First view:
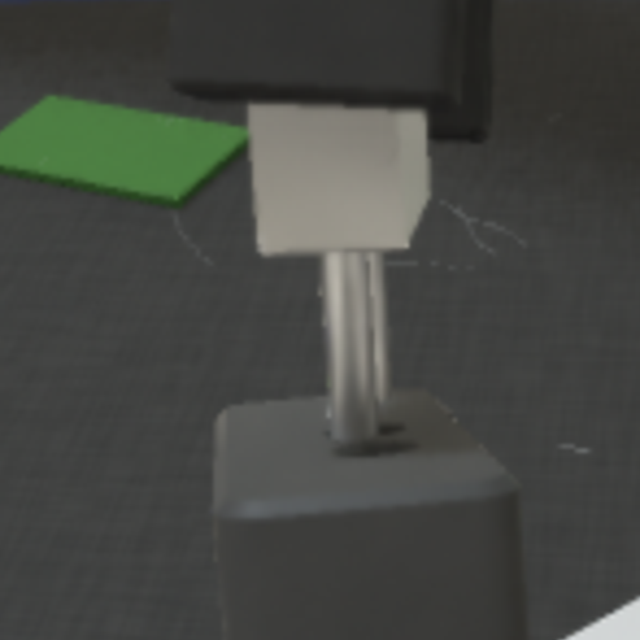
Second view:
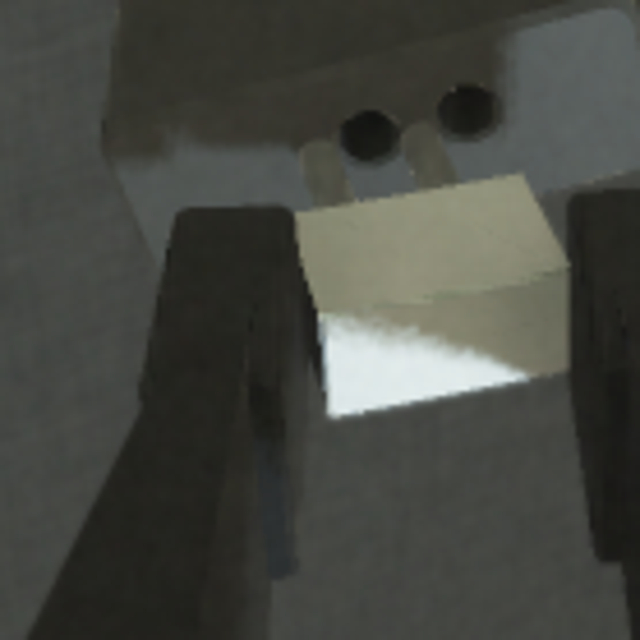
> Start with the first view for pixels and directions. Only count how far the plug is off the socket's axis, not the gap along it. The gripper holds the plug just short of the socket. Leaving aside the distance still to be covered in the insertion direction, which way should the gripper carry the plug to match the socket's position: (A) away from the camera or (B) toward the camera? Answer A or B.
B

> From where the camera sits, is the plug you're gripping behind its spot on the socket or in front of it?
Behind

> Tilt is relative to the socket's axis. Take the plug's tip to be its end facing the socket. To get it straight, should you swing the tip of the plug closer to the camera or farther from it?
closer
